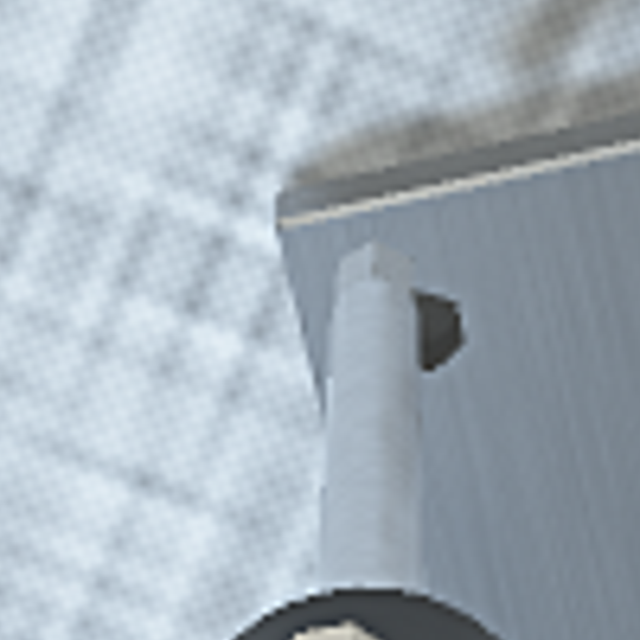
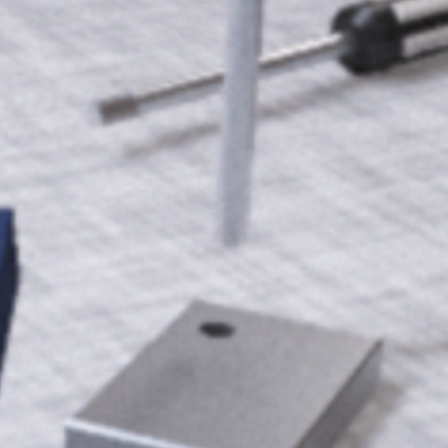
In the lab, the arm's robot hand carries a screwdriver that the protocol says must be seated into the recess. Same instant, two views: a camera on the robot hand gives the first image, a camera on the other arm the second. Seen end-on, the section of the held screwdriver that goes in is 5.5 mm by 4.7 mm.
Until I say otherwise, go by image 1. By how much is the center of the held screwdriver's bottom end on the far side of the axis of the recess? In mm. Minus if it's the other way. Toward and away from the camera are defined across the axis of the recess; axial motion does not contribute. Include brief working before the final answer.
Image 1: tip at (376, 278), recess at (422, 330)
Image 2: tip at (230, 242), recess at (217, 329)
Let g be the gap along the axis, d the offset away from image 1's camera, and s the offset to the right in image 1
s ≈ -3.1 mm
In image 1 it looks -3.5 mm out along the axis: 0.29 g + 0.96 d + 0.02 s = -3.5
In image 2 it looks 13.8 mm out along the axis: 0.9 g - 0.36 d - 0.23 s = 13.8
Solving: g = 11.7 mm, d = -7.1 mm
Answer: -7.1
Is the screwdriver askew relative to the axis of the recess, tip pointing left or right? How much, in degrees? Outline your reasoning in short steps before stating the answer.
Tip at (376, 278)
50 mm back along its center line: (371, 531)
If it were straight, that would be at (372, 545)
The difference has a component of 1.5 px left
At about 19.08 px/mm, that's 1.5 / 19.08 = 0.1 mm
Its rear end leans asin(0.1 / 50) = 0° that way
Answer: 0°
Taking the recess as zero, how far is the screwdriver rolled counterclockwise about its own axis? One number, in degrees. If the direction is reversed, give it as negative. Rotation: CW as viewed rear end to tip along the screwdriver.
-10
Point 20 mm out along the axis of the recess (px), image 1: (425, 423)
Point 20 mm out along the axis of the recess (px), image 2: (223, 211)
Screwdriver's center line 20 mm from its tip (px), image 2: (238, 122)
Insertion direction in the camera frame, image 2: [-0.06, 0.92, 0.38]
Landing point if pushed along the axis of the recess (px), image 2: (226, 309)
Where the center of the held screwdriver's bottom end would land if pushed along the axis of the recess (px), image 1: (376, 230)
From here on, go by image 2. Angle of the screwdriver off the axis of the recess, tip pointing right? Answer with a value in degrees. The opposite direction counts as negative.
0
